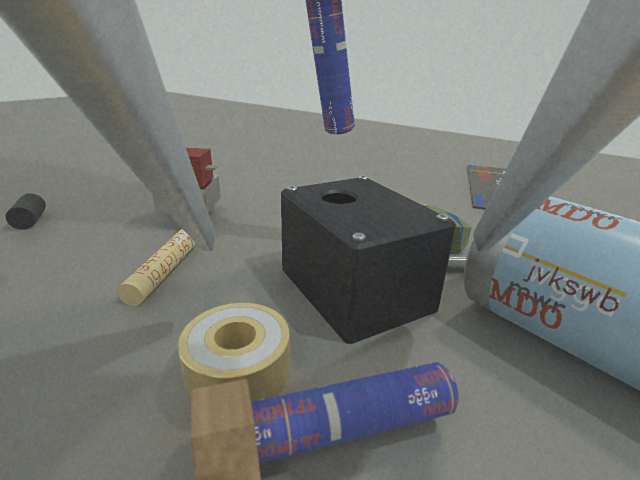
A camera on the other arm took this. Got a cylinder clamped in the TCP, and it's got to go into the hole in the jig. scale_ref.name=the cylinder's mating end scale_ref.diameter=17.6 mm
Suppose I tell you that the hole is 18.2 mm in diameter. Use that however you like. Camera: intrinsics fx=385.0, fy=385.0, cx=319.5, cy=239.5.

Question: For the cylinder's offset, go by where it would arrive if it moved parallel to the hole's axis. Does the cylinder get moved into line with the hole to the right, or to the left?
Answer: right
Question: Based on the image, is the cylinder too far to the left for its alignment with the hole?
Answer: Yes
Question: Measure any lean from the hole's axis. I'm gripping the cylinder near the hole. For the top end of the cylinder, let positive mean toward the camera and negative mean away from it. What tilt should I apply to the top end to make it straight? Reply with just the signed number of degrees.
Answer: -7
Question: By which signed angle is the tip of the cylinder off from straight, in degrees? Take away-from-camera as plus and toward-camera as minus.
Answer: +7°
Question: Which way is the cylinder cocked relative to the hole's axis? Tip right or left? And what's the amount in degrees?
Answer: Right, 10 degrees
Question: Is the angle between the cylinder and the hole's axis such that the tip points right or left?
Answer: Right
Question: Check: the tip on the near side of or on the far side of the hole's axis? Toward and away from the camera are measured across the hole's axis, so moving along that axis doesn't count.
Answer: Far side
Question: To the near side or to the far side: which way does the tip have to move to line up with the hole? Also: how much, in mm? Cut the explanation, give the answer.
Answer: Near side, 38.4 mm
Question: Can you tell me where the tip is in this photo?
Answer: [340, 130]
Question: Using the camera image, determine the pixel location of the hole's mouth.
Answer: [338, 196]
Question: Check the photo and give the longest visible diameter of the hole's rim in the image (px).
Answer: 34 px
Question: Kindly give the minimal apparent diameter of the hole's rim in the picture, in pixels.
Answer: 12 px
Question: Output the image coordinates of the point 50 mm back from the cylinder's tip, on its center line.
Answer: [327, 34]
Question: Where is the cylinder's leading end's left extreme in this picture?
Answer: [328, 132]
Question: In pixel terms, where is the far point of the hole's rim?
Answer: [339, 190]
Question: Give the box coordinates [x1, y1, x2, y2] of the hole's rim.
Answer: [321, 190, 356, 202]
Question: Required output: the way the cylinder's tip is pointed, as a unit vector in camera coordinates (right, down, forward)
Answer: [0.15, 0.83, 0.54]
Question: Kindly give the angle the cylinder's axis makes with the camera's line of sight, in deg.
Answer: 72 degrees
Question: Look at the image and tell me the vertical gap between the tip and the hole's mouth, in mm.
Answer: 26.5 mm
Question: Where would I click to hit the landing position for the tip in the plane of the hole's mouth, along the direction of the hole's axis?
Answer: [337, 174]
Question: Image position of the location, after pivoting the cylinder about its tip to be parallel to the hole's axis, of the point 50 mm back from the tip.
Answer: [344, 33]
